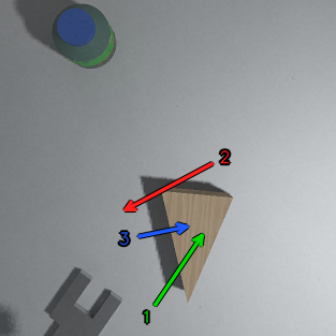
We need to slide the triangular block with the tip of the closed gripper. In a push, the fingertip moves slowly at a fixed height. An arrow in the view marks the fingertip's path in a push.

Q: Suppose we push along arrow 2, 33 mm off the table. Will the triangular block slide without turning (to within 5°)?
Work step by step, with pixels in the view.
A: The push goes from [211, 163] to [125, 209].
In the view, it goes mostly left.
The center of mass is at [193, 226].
The push's line passes above the center of mass.
Pushing left, above the center of mass, turns it counterclockwise.
Answer: No
